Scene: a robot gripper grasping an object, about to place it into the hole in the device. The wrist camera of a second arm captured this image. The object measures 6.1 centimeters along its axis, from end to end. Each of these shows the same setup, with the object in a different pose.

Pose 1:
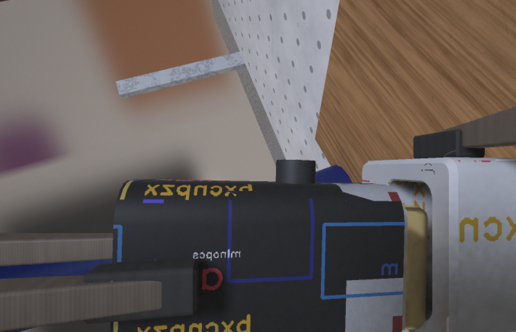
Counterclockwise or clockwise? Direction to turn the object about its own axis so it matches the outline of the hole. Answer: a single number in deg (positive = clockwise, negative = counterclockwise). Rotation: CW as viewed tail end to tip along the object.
0
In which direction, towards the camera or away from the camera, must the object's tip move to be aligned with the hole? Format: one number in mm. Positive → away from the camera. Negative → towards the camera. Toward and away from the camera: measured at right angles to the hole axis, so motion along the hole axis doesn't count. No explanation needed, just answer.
+0.3
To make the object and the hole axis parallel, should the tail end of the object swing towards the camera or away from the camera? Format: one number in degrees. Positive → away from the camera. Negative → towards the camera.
+1
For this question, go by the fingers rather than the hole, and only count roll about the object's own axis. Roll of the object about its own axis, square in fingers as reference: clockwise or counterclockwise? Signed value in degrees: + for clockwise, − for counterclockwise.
0
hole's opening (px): [405, 243]
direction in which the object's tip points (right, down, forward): [0.98, 0.03, 0.20]
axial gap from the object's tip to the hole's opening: 0.6 mm

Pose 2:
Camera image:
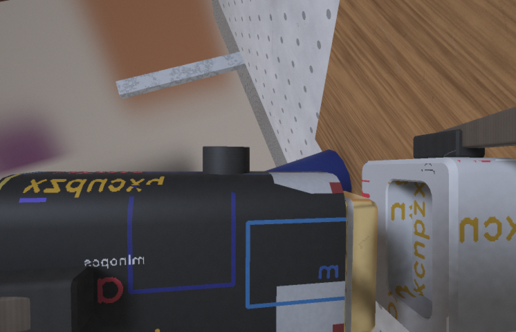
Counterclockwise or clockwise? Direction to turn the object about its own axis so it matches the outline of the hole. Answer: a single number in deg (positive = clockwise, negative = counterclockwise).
-3
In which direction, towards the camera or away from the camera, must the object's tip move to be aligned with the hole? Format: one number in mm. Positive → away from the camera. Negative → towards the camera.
+6.7
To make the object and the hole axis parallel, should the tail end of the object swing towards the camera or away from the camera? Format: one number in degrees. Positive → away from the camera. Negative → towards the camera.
+1
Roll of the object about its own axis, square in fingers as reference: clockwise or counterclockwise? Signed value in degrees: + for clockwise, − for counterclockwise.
0
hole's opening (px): [405, 243]
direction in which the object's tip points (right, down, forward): [0.98, 0.00, 0.20]
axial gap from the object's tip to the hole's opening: 15.0 mm

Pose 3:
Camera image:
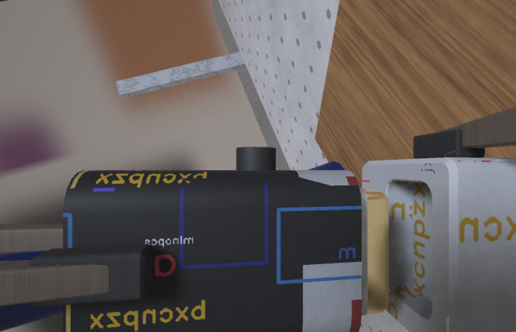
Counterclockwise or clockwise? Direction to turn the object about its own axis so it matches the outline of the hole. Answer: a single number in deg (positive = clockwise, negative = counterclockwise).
0
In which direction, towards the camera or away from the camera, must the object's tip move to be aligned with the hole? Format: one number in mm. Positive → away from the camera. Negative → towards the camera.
0.0
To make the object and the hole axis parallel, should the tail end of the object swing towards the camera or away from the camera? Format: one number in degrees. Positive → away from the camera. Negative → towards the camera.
0
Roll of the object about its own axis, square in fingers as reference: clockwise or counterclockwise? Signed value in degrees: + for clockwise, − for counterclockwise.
0
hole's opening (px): [405, 243]
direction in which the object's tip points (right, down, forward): [0.98, 0.00, 0.19]
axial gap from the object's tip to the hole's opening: 8.5 mm

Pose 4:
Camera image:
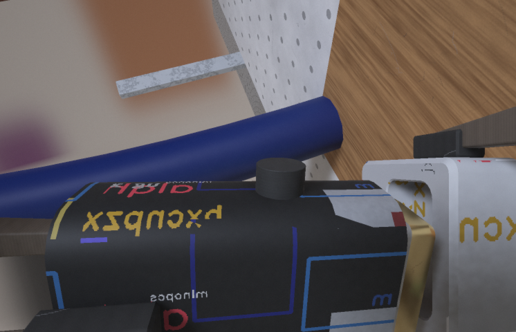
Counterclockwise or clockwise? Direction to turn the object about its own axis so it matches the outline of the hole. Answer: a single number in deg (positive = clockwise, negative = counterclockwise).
-17
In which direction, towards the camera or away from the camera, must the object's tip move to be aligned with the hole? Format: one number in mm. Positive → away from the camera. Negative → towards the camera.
+7.2
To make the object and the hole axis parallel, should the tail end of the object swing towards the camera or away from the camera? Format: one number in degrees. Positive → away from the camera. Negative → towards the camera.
0
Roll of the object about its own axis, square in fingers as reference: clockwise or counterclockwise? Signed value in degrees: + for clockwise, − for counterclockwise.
0
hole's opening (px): [405, 243]
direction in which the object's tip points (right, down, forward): [0.98, 0.00, 0.19]
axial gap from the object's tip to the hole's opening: 5.5 mm

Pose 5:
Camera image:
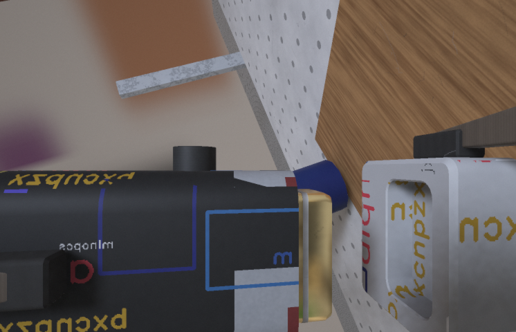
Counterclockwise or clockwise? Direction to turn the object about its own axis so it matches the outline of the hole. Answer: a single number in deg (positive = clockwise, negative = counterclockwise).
0
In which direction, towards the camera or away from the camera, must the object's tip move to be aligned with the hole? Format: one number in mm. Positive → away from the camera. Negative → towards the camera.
+0.8
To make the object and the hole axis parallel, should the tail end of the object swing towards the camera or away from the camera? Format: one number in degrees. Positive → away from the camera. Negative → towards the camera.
0
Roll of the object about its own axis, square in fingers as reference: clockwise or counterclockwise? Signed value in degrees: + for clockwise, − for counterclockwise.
0
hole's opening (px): [405, 243]
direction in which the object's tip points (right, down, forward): [0.98, 0.00, 0.19]
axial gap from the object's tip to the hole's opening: 21.5 mm

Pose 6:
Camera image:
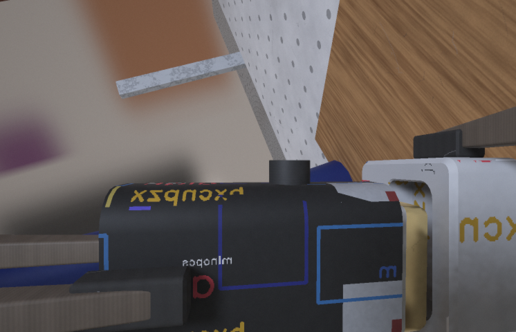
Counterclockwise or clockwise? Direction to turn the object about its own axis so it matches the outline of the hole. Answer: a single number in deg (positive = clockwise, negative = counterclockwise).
-1
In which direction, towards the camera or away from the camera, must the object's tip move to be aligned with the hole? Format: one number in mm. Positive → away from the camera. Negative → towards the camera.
+2.5
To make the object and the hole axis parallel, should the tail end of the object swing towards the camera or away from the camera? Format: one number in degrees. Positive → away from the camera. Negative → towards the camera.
0
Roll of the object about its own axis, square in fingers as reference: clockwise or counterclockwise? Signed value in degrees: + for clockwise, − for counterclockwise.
0
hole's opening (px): [405, 243]
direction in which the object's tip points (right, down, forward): [0.98, 0.00, 0.19]
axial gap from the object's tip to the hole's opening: 1.8 mm

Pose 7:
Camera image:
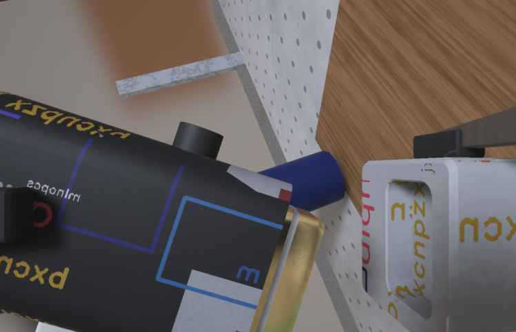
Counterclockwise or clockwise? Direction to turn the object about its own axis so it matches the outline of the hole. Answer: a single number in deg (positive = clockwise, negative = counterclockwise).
0
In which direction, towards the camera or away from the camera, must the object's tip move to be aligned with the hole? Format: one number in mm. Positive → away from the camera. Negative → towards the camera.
+6.0
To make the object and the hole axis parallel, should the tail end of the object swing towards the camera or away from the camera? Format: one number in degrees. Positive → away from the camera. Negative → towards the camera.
0
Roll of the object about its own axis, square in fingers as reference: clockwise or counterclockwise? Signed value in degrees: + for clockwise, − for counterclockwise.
+1
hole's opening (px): [405, 243]
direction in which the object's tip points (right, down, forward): [0.95, 0.31, 0.07]
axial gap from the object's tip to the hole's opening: 28.2 mm

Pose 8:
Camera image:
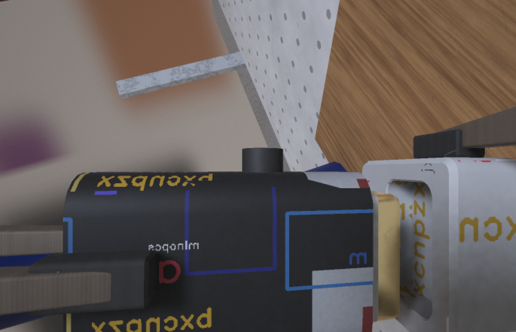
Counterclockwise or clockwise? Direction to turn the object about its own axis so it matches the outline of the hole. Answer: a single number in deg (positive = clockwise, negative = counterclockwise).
0
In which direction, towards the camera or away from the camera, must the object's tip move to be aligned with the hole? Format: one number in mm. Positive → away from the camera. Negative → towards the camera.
+2.3
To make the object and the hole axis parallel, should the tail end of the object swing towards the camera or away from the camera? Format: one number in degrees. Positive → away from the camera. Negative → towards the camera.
0
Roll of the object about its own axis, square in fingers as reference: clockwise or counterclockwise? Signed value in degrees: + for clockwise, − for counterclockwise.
0
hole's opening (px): [405, 243]
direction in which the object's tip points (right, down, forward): [0.98, 0.00, 0.19]
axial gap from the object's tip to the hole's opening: 7.4 mm
